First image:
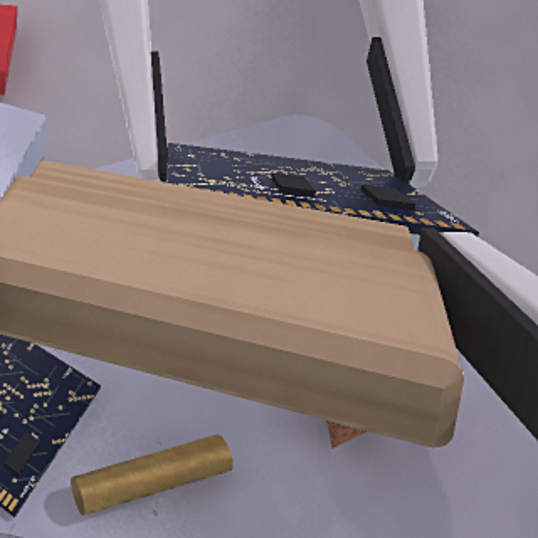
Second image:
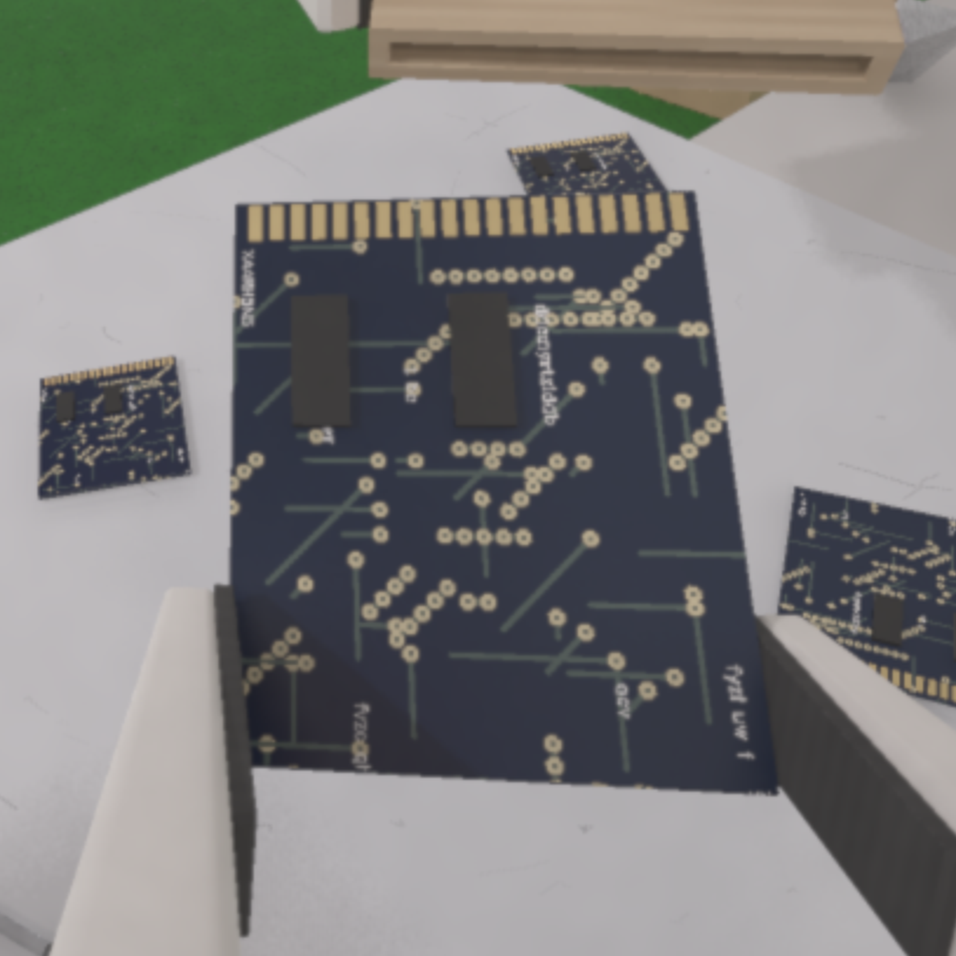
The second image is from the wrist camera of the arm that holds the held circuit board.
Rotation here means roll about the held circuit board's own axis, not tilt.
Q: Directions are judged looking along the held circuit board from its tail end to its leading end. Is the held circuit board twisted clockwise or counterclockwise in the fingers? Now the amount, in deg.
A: counterclockwise, 10 deg
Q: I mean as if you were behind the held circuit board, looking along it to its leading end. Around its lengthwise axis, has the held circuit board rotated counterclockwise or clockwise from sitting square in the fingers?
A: counterclockwise
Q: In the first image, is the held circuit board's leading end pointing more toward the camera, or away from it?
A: toward
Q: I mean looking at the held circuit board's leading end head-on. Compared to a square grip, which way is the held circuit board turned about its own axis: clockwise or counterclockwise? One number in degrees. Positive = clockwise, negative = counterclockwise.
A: +10
